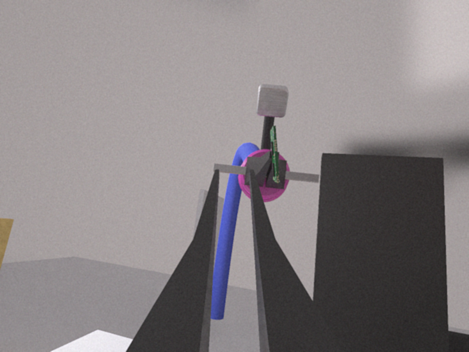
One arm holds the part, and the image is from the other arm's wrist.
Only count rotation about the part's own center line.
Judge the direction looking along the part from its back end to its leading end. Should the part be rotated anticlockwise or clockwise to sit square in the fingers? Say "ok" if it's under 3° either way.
Anticlockwise
